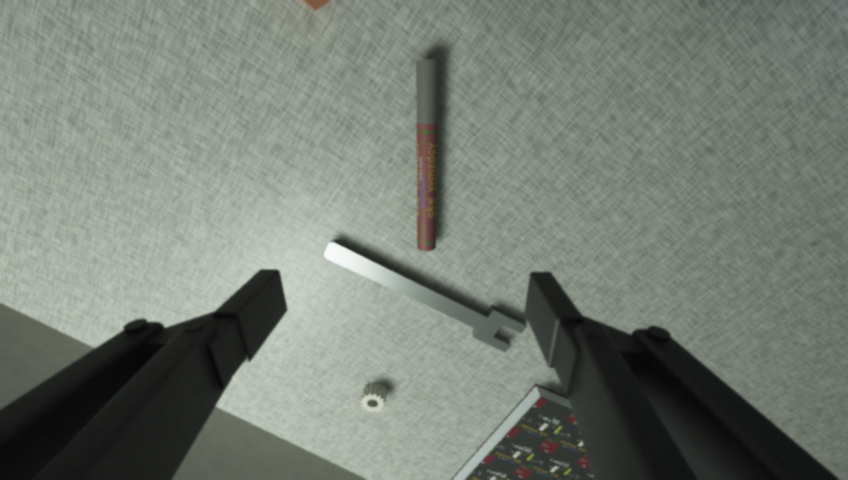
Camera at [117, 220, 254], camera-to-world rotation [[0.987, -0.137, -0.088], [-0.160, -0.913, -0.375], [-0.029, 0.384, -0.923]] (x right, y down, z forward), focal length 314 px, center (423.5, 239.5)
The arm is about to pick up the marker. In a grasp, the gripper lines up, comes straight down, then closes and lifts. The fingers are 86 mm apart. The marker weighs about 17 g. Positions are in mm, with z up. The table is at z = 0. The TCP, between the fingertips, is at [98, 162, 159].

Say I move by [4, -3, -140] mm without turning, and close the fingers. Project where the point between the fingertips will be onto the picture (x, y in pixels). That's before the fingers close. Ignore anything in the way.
[426, 196]

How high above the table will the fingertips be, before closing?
19 mm

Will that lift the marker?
No
